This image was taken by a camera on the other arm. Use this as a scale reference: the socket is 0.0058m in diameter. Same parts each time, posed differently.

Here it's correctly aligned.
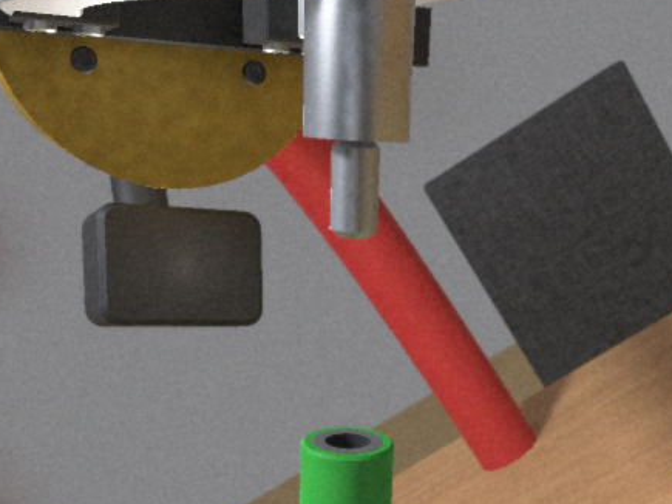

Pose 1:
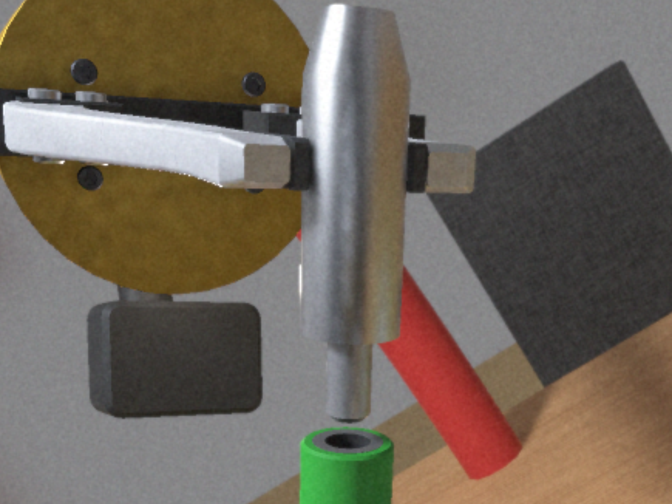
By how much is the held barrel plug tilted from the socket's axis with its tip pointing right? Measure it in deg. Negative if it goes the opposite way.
0.1

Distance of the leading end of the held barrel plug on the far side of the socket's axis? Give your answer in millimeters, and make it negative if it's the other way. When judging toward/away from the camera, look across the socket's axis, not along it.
0.1

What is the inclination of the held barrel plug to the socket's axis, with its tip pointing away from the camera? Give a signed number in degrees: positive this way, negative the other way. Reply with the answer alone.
0.2
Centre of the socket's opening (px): (347, 441)
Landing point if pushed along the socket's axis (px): (347, 441)

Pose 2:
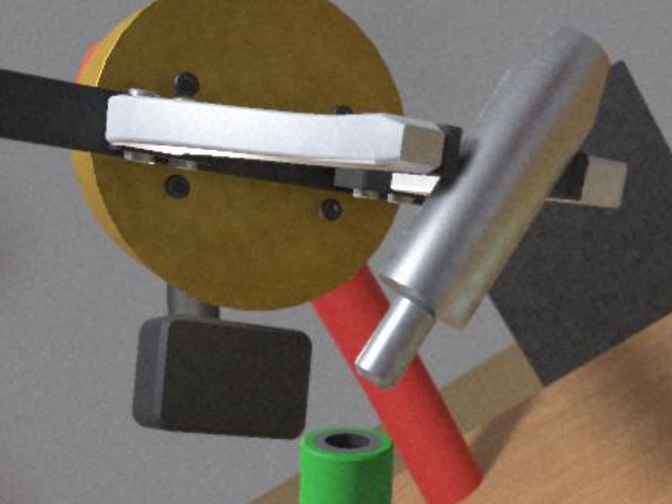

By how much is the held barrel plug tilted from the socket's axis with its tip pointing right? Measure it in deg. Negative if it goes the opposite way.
-30.4

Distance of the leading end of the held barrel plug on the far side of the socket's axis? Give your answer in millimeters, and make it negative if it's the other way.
-5.3

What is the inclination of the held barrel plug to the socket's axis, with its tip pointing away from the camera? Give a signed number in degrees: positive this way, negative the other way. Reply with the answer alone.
-17.3
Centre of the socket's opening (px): (347, 441)
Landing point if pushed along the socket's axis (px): (368, 456)

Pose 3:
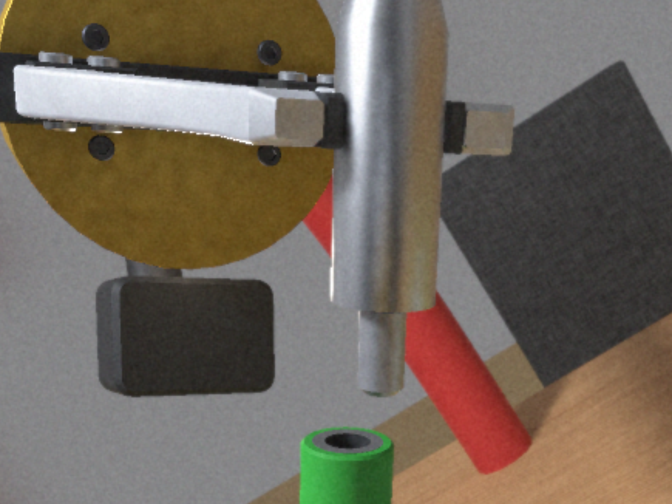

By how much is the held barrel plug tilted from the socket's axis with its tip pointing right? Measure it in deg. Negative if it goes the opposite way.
0.3

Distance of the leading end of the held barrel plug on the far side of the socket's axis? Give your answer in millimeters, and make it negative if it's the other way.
-4.2

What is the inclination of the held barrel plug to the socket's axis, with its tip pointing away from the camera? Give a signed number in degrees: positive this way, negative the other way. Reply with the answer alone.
0.1
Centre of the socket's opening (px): (347, 441)
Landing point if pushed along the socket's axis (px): (378, 453)

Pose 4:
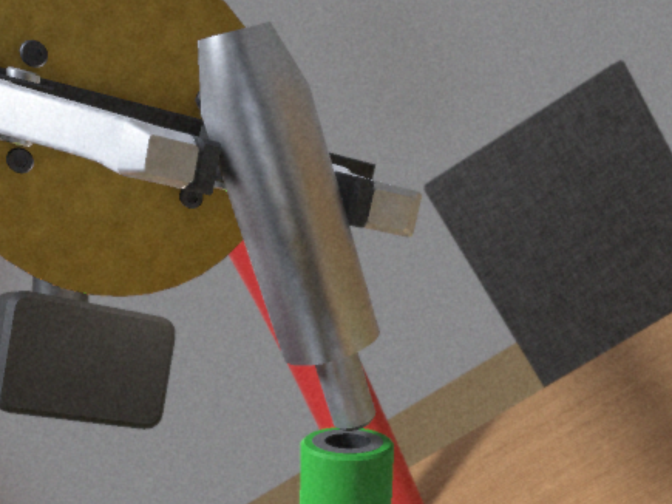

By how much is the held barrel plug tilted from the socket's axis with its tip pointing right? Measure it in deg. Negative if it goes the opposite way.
17.4

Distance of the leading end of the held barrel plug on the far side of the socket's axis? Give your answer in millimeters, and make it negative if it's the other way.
0.6

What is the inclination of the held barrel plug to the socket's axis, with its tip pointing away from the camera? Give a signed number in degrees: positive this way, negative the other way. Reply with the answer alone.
5.9
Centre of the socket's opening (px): (347, 441)
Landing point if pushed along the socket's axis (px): (355, 439)

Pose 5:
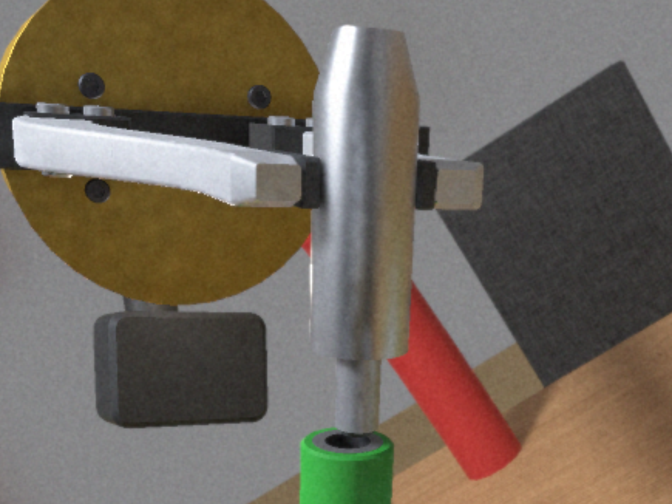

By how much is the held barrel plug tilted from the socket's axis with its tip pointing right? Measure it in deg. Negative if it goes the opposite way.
0.0

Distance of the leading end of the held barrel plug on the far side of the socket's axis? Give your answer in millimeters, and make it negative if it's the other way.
0.4

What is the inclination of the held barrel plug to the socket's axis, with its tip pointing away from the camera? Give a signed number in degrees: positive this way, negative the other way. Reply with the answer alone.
0.0
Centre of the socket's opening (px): (347, 441)
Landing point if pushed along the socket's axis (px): (356, 440)

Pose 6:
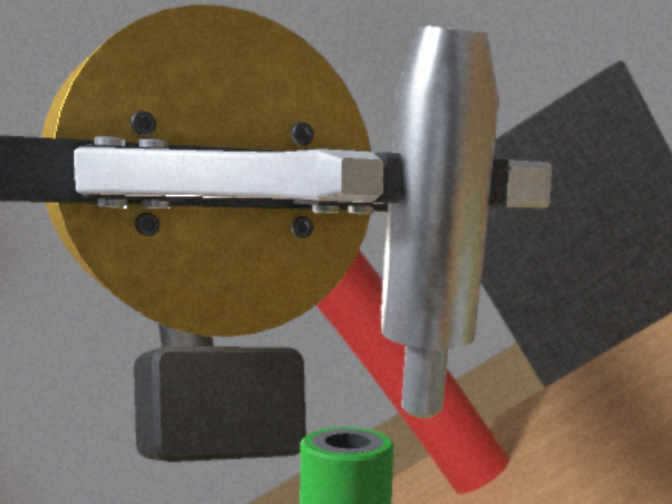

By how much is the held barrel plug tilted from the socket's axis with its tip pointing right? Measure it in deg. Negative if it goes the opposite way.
-1.2

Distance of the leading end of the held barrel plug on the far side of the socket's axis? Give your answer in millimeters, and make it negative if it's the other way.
6.5

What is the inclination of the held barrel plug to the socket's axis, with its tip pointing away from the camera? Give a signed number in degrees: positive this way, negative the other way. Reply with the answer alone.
5.1
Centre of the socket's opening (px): (347, 441)
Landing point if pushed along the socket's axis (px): (421, 427)

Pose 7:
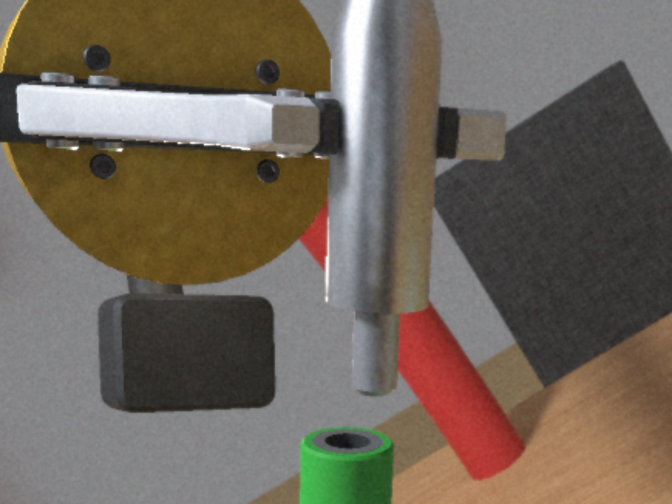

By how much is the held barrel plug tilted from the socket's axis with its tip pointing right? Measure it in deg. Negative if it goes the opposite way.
0.0

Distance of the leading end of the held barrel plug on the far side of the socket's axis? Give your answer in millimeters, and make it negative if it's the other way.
-2.0

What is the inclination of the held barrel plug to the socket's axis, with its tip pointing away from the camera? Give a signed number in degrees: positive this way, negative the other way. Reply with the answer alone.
0.0
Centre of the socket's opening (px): (347, 441)
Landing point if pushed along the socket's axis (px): (372, 447)
